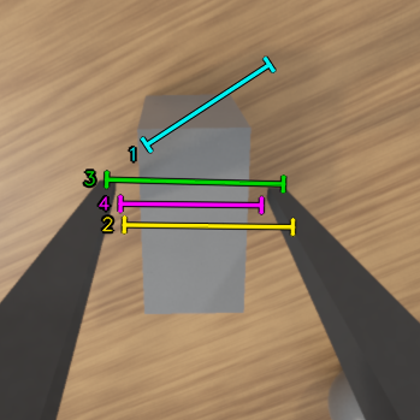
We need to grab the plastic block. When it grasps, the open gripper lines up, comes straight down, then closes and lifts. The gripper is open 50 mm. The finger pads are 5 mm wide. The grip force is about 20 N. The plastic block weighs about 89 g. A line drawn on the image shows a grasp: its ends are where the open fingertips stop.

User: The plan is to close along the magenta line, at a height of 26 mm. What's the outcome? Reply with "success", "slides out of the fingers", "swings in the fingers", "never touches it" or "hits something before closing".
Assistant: success
